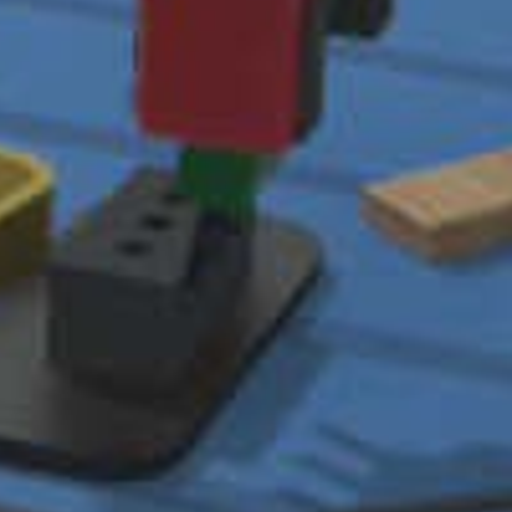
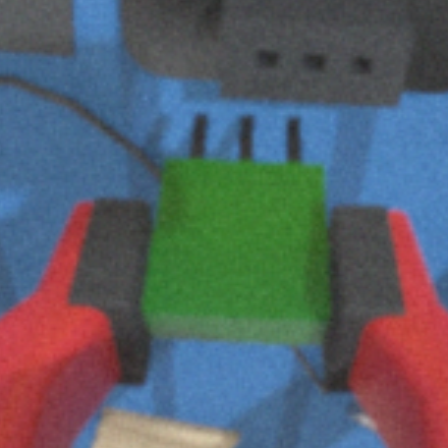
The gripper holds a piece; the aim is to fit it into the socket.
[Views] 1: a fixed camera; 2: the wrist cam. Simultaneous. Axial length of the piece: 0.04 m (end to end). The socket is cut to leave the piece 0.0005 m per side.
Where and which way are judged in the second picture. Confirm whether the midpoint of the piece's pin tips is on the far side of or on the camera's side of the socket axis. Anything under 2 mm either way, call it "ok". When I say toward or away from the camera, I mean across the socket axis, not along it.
Far side
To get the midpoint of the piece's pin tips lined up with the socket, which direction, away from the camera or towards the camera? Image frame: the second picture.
Towards
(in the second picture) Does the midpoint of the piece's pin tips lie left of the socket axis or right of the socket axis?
Left
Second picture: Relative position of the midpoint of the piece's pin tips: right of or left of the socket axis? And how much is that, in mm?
11.8 mm left
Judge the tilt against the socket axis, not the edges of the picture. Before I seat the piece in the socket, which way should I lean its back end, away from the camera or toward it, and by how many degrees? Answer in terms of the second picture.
Toward the camera, by 10 degrees.
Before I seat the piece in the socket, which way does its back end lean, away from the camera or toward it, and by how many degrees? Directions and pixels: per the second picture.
Away from the camera, by 10 degrees.
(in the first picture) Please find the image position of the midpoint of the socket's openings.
(156, 221)
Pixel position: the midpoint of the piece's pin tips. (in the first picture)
(212, 256)
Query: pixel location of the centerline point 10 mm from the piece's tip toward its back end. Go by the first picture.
(230, 183)
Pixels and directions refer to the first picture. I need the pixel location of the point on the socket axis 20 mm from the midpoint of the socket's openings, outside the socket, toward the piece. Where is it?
(164, 70)
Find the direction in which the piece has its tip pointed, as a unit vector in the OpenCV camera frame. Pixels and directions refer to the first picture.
[-0.23, 0.92, 0.31]
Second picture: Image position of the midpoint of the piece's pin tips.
(247, 119)
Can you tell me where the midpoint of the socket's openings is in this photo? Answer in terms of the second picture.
(315, 64)
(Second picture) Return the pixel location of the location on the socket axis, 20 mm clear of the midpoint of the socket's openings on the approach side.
(323, 139)
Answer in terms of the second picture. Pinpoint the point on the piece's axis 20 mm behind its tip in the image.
(242, 214)
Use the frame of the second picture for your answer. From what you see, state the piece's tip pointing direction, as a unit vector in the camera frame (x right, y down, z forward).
[0.06, -0.72, 0.69]
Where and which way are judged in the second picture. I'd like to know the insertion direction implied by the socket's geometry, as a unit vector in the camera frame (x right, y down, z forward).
[0.04, -0.59, 0.81]
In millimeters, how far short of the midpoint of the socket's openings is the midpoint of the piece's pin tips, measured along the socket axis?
2.0 mm
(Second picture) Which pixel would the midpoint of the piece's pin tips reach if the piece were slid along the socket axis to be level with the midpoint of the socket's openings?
(247, 113)
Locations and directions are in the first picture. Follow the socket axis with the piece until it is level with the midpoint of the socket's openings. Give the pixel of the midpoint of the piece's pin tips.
(211, 271)
